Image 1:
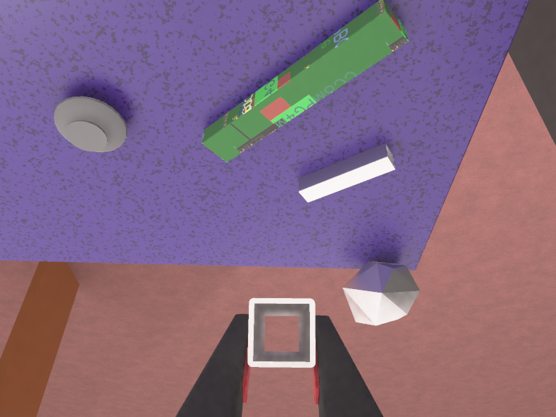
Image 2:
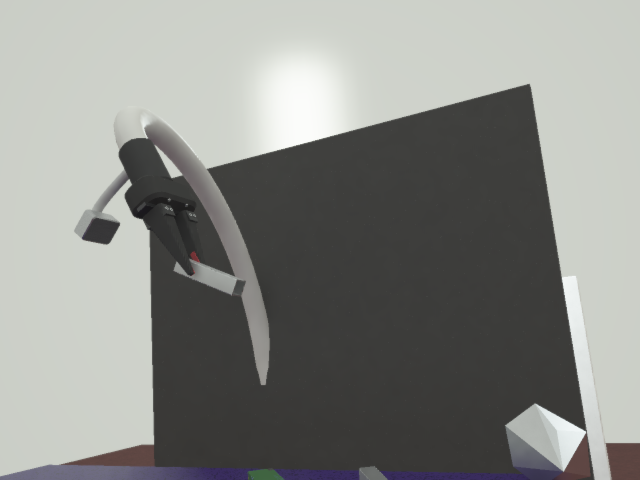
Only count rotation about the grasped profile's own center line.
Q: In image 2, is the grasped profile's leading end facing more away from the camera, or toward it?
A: Toward
